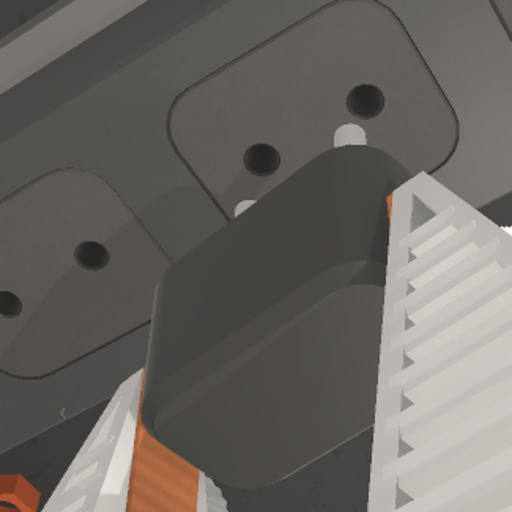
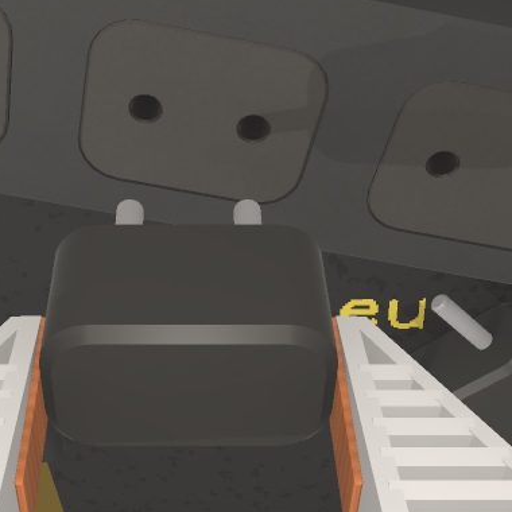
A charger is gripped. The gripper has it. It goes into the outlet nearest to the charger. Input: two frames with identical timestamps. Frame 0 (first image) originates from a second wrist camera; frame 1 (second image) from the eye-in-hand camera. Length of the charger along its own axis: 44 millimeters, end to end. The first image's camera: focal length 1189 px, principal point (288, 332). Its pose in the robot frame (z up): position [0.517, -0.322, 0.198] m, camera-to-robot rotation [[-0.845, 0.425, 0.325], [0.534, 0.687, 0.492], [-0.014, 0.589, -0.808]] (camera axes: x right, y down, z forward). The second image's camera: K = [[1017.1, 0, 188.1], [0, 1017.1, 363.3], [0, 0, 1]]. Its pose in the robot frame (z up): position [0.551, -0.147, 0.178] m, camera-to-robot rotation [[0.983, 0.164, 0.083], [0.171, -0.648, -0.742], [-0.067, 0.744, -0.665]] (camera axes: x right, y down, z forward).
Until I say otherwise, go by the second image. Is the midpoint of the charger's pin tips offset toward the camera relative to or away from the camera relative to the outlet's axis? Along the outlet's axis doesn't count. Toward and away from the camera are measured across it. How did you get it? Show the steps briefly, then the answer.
The second image: tip at (188, 208), outlet at (199, 119)
The first image: tip at (298, 173), outlet at (312, 131)
Let g be the gap along the axis, d the offset away from the second image's camera, and s the offset to the right in the second image
s ≈ -0.3 mm
In the second image it looks 14.4 mm out along the axis: 0.57 g + 0.82 d = 14.4
In the first image it looks 5.9 mm out along the axis: 0.45 g - 0.72 d + 0.53 s = 5.9
Solving: g = 19.7 mm, d = 3.9 mm
So: away
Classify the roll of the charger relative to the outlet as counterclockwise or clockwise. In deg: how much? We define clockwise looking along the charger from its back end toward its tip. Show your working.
Across its tip, its midline runs from (117, 208) to (259, 208)
Matched to the outlet, that would run from (118, 198) to (258, 219)
So it's rolled about 10° counterclockwise
So: counterclockwise, 10°
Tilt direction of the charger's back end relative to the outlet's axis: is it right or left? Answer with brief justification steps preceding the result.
Tip at (188, 208)
30 mm back along its center line: (188, 329)
If it were straight, that would be at (174, 343)
The difference has a component of 12.5 px right
At about 7.03 px/mm, that's 12.5 / 7.03 = 1.8 mm
Its back end leans asin(1.8 / 30) = 3° that way, so its tip points left
So: right
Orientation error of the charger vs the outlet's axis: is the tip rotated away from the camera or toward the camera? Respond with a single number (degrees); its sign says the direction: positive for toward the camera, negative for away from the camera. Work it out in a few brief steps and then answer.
Tip at (188, 208)
30 mm back along its center line: (188, 329)
If it were straight, that would be at (174, 343)
The difference has a component of 14.5 px toward the camera
At about 4.81 px/mm, that's 14.5 / 4.81 = 3.0 mm
Its back end leans asin(3.0 / 30) = 6° that way, so its tip points away from the camera
So: -6
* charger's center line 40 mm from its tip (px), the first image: (300, 372)
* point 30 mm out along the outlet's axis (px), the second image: (187, 233)
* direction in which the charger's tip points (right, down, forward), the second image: [0.00, -0.68, 0.73]
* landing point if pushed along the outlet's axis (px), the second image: (196, 137)
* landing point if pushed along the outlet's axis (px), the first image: (299, 112)
